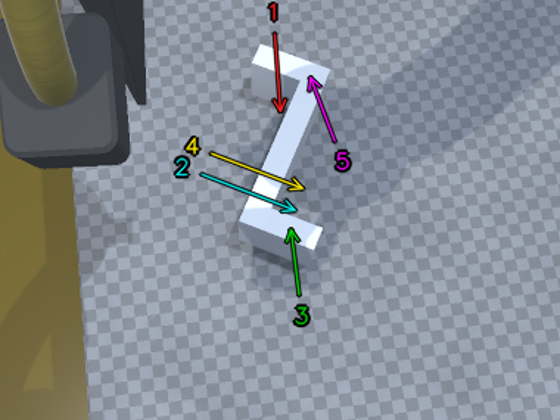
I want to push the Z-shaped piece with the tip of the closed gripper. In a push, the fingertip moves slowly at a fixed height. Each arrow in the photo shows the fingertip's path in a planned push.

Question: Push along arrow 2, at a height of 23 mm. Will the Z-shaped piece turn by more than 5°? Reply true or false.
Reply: true
